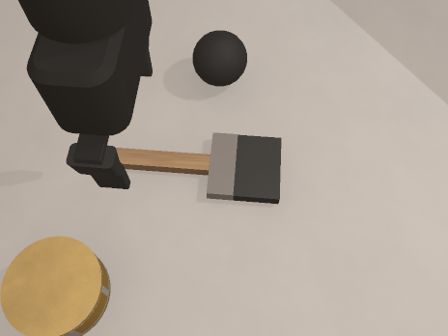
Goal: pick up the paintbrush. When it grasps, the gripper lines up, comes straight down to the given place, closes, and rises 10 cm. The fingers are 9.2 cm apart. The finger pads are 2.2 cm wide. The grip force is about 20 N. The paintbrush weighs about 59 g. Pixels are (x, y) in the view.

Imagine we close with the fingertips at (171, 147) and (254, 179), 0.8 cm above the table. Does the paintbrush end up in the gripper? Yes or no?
No
